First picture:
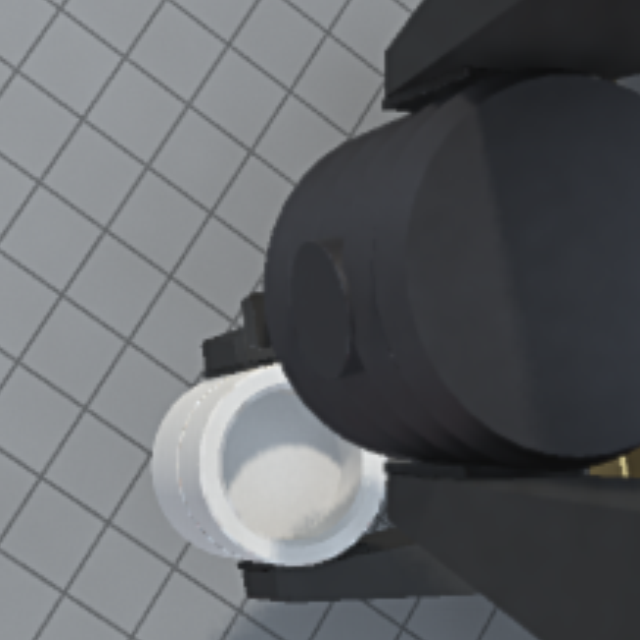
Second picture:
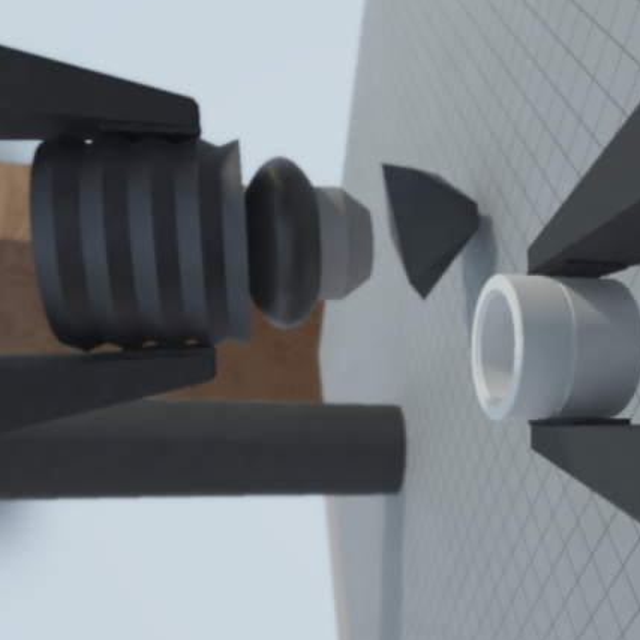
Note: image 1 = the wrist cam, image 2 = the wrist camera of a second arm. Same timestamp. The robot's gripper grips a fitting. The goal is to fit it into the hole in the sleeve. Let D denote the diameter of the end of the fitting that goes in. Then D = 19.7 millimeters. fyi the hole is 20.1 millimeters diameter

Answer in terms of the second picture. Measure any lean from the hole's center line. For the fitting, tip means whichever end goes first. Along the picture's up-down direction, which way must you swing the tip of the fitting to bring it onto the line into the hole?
Downward
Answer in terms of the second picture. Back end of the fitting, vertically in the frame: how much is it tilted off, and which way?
3°, down
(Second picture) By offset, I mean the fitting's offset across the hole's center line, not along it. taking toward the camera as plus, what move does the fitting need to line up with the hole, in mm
+3 mm
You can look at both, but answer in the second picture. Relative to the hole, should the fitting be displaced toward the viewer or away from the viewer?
Toward the viewer
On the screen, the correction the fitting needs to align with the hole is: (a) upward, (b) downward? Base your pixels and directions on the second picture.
(b) downward
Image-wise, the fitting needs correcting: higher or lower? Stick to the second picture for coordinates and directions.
Lower
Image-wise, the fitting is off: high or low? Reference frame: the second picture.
High
